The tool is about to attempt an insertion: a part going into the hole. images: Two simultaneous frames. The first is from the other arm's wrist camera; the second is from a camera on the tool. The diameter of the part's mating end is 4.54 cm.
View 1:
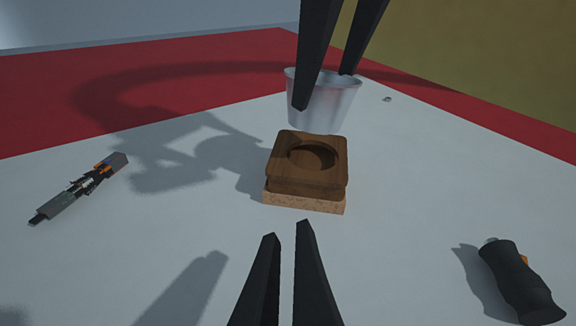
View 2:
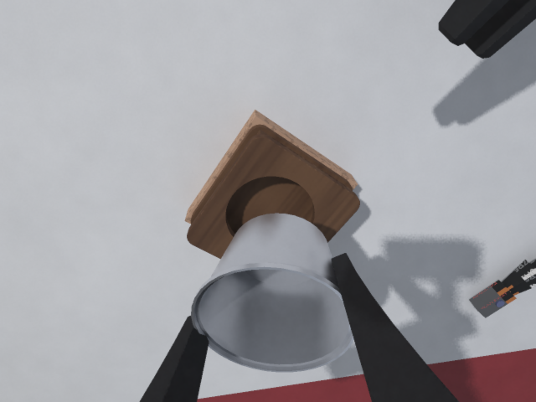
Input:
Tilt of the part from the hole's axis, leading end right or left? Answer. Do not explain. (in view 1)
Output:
left
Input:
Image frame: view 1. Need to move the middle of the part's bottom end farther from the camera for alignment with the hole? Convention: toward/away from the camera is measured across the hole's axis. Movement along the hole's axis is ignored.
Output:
yes
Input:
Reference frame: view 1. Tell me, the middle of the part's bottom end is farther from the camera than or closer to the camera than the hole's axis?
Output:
closer
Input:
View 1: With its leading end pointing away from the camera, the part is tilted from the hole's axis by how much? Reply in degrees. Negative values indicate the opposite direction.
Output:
-10
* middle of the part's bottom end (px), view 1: (313, 124)
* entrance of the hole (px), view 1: (312, 154)
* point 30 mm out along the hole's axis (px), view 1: (315, 126)
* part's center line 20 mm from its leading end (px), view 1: (318, 101)
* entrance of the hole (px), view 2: (270, 216)
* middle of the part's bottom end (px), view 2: (280, 252)
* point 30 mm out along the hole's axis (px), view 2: (274, 249)
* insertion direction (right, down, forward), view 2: [-0.06, -0.48, 0.88]
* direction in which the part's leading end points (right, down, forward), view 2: [0.10, -0.57, 0.82]
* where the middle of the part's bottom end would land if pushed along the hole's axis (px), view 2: (274, 216)
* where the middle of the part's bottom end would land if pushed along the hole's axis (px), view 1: (310, 155)
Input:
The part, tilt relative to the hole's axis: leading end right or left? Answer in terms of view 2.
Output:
right
